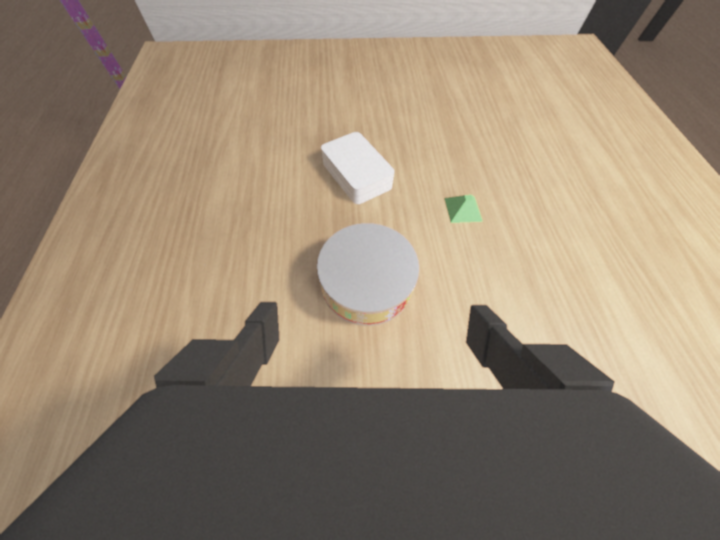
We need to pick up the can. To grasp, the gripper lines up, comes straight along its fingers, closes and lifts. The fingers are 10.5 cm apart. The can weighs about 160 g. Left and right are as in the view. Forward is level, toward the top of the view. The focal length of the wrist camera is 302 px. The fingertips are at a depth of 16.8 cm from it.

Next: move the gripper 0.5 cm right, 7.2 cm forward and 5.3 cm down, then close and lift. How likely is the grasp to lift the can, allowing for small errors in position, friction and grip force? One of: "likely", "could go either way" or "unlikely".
could go either way

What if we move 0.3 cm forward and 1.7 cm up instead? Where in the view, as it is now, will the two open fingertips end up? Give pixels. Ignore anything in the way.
[272, 304] and [477, 307]

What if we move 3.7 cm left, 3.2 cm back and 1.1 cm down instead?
[206, 385] and [402, 387]
